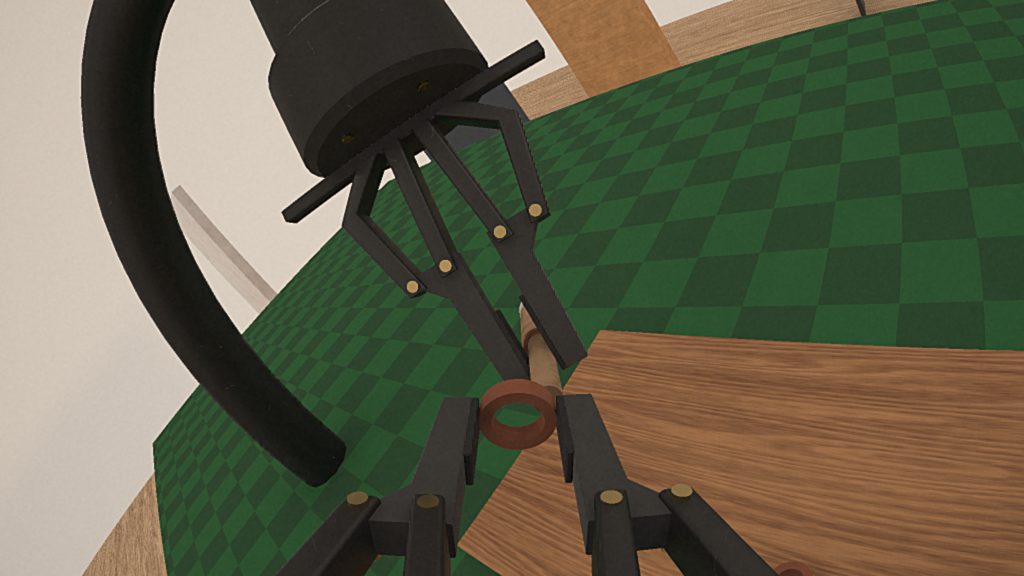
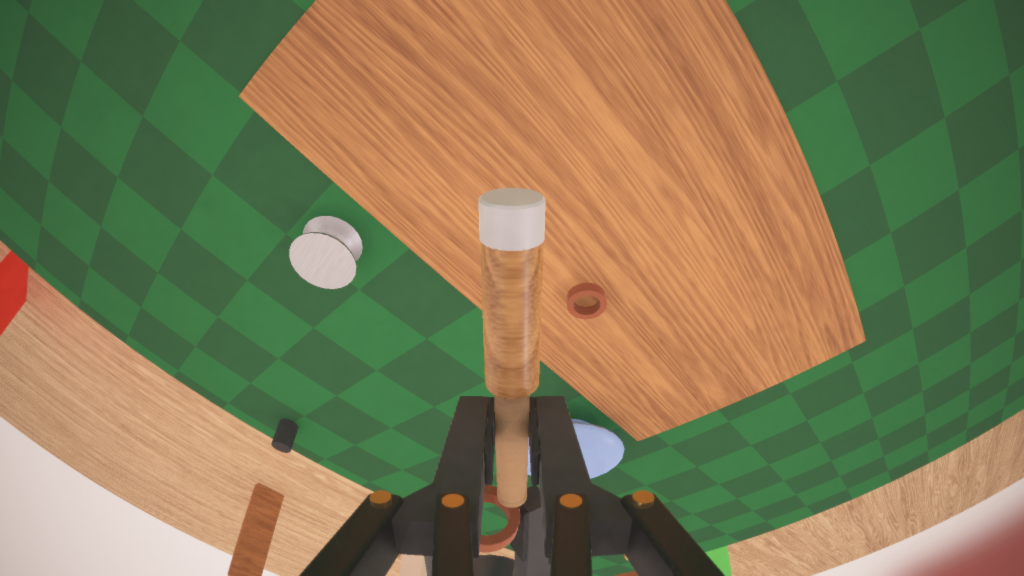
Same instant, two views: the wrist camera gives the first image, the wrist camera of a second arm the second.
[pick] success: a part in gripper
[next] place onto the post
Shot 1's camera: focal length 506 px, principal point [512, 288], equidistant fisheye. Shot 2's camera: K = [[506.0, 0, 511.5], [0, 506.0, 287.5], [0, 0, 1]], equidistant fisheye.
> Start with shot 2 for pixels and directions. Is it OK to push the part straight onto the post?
Not yet. Tilt the part's rear end 5 deg right and 12 deg closer to the camera, pivoting on its leading end. Shift the part 9 mm right and 4 mm farther from the camera. Then push it straight on.

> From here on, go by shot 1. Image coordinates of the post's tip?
[548, 399]

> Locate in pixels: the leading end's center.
[517, 408]

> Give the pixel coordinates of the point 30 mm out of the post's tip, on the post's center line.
[555, 450]

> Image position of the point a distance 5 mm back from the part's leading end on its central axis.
[517, 418]

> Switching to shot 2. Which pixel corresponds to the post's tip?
[512, 496]

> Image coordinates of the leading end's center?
[486, 514]

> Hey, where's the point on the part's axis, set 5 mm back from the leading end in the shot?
[485, 520]

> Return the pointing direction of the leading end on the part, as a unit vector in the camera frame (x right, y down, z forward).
[0.10, -0.77, -0.63]

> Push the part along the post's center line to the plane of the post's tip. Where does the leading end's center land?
[485, 506]

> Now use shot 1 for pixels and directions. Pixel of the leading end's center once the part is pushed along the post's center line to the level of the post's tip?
[517, 401]
